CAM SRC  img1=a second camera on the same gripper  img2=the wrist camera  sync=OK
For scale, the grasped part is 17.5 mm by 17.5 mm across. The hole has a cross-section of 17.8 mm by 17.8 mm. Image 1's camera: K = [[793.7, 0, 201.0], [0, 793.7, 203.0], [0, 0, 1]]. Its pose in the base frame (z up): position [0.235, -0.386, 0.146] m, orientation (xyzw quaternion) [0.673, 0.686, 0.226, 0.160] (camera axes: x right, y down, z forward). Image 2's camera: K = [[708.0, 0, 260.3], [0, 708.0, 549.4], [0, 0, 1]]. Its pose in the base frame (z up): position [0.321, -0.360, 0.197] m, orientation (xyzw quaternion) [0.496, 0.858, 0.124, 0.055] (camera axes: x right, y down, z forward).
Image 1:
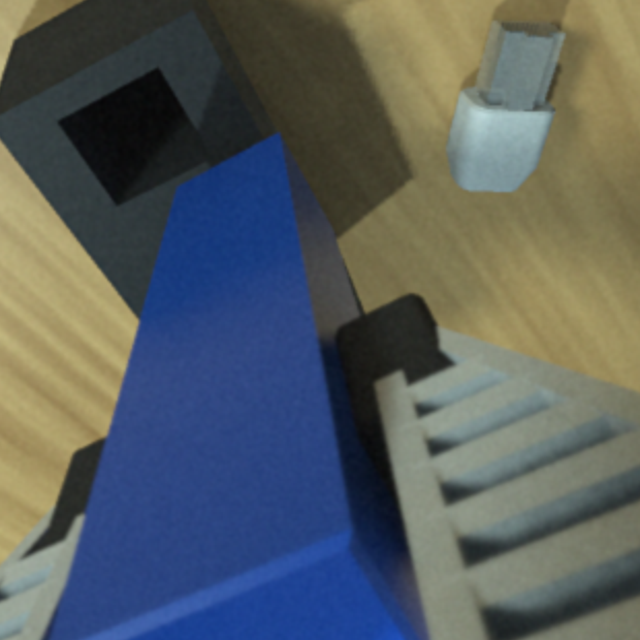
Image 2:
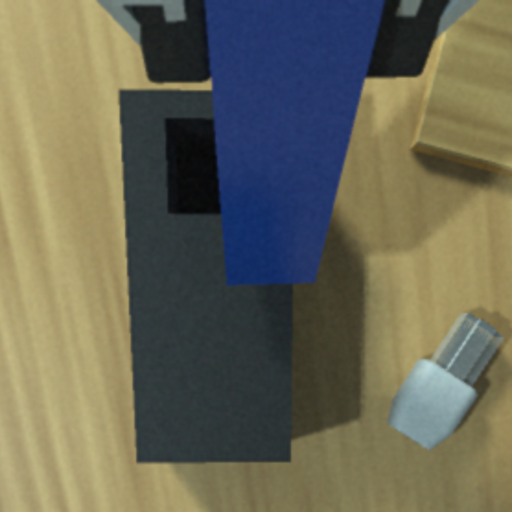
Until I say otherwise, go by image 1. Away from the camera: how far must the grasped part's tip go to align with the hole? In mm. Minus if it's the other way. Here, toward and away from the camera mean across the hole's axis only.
-10.3
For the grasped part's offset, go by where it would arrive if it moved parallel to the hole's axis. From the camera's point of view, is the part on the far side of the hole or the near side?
The far side
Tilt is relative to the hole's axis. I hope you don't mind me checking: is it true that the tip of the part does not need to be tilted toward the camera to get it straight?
No
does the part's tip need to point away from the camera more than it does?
no
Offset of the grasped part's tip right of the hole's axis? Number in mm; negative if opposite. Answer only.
16.4
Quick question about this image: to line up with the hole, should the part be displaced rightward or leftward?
It should be displaced leftward.
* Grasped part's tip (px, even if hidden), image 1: (255, 207)
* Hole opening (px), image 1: (136, 140)
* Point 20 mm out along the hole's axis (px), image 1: (139, 208)
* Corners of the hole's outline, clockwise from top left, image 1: (56, 121), (158, 66), (213, 158), (117, 206)
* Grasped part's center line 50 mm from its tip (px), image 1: (262, 377)
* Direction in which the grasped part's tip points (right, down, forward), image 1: [0.05, -0.31, 0.95]
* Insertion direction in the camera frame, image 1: [-0.09, -0.53, 0.85]
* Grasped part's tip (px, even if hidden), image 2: (269, 241)
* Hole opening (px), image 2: (209, 167)
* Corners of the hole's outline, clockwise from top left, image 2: (164, 118), (252, 118), (253, 214), (167, 214)
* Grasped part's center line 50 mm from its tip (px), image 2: (280, 70)
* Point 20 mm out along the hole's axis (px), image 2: (205, 138)
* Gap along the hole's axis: 8.4 mm
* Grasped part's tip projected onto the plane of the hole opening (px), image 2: (267, 247)
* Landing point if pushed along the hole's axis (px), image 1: (248, 179)
